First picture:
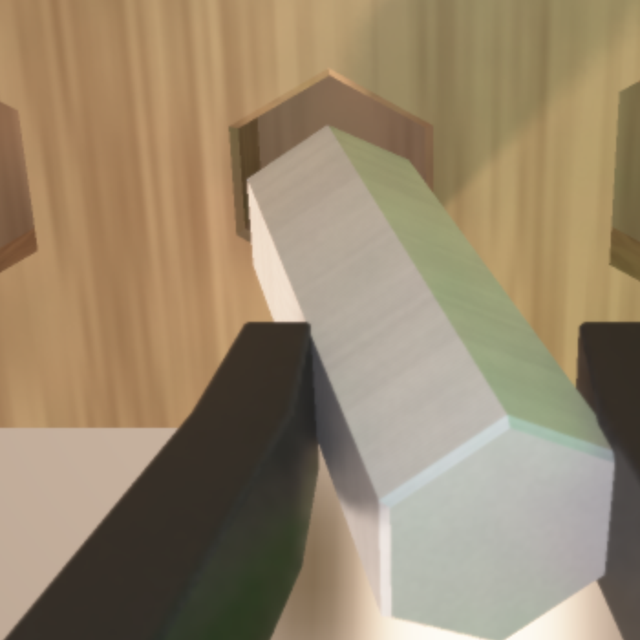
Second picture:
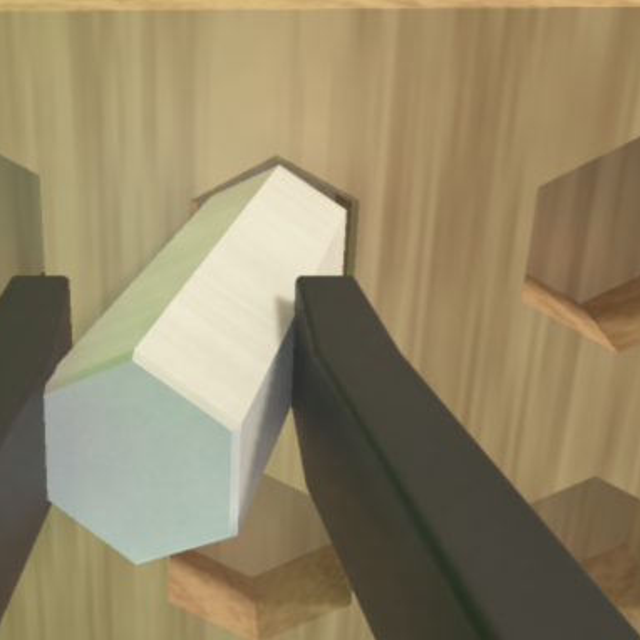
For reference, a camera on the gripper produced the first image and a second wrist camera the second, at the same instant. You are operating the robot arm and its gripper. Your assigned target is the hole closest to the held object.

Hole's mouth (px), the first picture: (332, 181)
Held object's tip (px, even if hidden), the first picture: (329, 210)
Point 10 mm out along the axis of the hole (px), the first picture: (325, 210)
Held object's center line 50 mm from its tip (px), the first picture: (451, 439)
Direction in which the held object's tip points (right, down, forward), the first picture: [-0.27, -0.43, 0.86]
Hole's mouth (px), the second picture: (273, 245)
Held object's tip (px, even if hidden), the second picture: (276, 238)
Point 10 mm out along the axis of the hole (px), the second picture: (278, 274)
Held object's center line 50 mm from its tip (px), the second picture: (177, 394)
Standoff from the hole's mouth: 3 mm
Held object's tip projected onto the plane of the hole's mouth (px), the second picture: (274, 229)
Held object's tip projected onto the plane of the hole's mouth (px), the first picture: (332, 200)
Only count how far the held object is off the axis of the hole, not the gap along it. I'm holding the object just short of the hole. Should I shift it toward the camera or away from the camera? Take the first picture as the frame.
I should shift it toward the camera.
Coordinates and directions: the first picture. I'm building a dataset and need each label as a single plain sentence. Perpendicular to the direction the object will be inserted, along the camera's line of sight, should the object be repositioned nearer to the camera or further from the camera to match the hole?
It should be repositioned nearer to the camera.
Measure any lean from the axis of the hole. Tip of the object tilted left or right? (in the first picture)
Left
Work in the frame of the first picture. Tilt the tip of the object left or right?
Right
